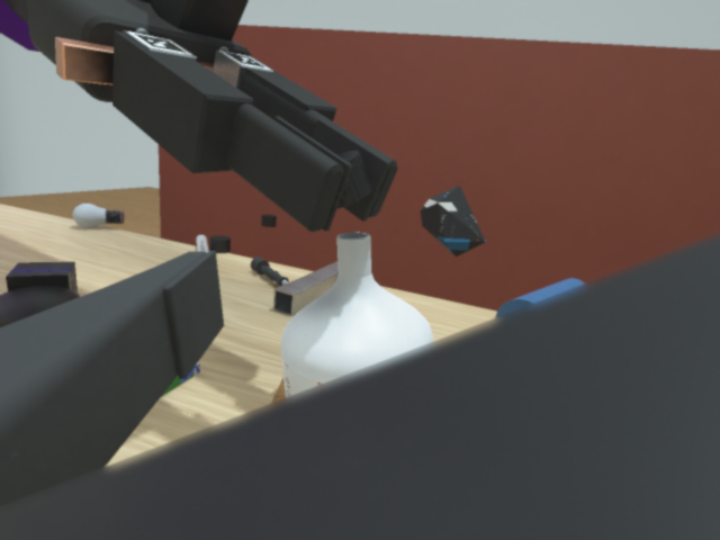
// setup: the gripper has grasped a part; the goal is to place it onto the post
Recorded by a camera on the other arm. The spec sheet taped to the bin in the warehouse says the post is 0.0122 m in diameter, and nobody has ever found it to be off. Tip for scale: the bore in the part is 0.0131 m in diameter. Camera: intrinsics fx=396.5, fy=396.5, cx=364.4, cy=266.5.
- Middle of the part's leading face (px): [347, 197]
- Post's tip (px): [353, 235]
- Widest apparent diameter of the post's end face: 34 px
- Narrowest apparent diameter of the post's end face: 7 px
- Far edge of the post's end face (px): [353, 232]
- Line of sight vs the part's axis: 73 deg
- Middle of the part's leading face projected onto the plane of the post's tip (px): [349, 240]
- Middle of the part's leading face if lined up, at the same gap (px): [352, 194]
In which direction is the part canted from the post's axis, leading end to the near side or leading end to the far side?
Far side
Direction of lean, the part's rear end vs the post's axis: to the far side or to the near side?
Near side
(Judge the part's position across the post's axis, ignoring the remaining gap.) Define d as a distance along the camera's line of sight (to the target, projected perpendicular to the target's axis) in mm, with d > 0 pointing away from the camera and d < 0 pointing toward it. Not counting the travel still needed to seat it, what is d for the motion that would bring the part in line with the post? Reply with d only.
8.5
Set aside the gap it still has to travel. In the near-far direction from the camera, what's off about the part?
It's too near the camera.
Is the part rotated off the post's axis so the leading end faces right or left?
Right
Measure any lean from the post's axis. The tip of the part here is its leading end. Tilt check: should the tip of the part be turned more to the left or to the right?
left
